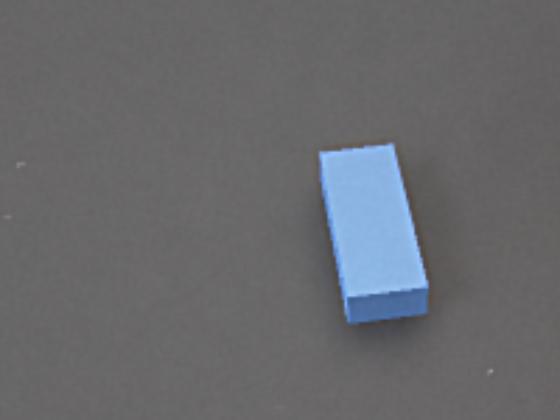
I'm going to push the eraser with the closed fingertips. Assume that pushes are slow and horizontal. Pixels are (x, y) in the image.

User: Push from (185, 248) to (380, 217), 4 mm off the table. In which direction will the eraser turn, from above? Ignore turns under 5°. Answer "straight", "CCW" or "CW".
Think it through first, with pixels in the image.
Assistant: In the image, it goes mostly right.
The center of mass is at (371, 230).
The push's line passes above the center of mass.
Pushing right, above the center of mass, turns it clockwise.
Answer: CW
